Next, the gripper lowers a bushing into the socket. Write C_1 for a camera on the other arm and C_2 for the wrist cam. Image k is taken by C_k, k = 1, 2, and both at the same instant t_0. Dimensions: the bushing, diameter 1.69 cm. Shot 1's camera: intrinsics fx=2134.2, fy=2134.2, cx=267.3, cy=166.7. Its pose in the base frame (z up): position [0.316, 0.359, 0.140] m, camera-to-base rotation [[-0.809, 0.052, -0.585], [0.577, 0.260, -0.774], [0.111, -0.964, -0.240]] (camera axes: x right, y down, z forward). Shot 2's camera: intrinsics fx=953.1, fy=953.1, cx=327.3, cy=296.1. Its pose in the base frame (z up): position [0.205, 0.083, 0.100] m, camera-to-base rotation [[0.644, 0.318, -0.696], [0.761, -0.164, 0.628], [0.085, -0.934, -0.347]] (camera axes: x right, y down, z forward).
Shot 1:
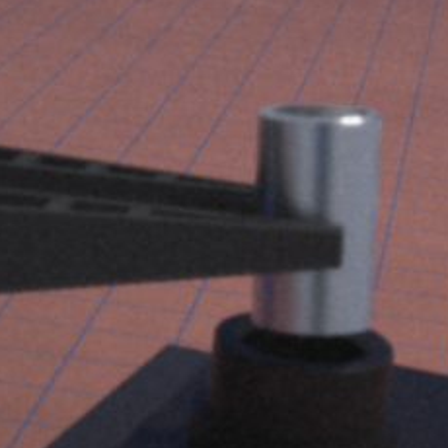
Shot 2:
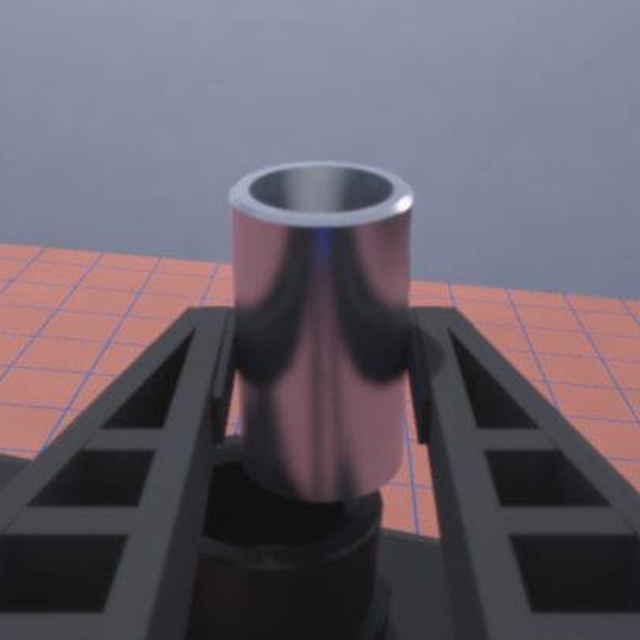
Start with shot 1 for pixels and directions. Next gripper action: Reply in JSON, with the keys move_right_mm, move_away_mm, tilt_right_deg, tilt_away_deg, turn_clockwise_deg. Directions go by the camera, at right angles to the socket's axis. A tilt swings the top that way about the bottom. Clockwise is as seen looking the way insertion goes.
{"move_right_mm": -0.9, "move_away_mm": 5.9, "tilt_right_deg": 5, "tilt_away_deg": -5, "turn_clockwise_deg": 0}
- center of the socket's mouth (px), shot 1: [304, 338]
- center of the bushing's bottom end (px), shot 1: [313, 320]
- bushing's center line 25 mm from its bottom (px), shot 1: [319, 139]
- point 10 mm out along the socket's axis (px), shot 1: [312, 270]
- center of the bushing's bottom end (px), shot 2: [322, 451]
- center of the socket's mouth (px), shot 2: [262, 491]
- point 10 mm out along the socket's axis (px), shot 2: [269, 405]
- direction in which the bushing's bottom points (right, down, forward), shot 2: [0.00, 0.90, 0.43]
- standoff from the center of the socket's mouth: 4.6 mm
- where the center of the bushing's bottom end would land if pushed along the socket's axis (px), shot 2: [318, 490]
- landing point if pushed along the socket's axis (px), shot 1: [309, 352]

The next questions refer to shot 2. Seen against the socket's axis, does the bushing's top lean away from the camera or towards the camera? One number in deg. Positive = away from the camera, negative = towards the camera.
-5

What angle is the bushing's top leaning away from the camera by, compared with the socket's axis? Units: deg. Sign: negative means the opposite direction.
-5

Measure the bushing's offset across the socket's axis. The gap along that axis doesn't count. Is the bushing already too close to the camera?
No

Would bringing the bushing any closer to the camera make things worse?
No
